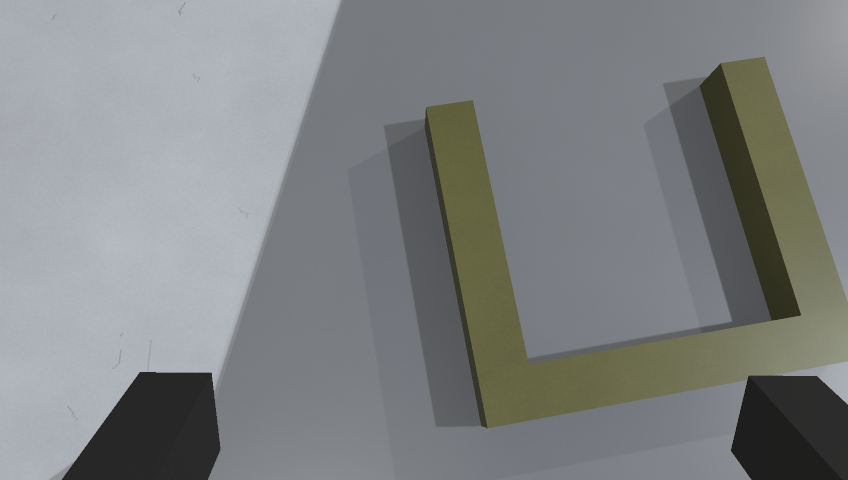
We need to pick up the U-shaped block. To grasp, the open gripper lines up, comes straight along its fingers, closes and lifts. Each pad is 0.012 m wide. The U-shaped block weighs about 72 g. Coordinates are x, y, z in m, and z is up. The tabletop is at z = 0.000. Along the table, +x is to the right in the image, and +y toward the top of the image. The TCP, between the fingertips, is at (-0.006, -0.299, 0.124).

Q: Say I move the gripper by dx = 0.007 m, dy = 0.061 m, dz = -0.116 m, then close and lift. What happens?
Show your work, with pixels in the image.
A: Open fingertips: (353, 215) and (560, 217)
Their height above the table: 0.008 m
Way in: clear.
The fingers overlap it by 0.014 m from their tips.
Width at the pads: 0.019 m
Once gripped, the pads press on it head-on.
Weight: about 72 g
Center of mass: (638, 271)
The pads can hold that.
Answer: It's held firmly, and lifts cleanly.

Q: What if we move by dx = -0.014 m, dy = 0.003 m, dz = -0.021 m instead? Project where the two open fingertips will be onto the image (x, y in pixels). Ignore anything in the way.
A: (172, 382) and (585, 384)

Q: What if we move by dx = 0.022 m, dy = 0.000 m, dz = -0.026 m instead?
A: (386, 403) and (779, 405)
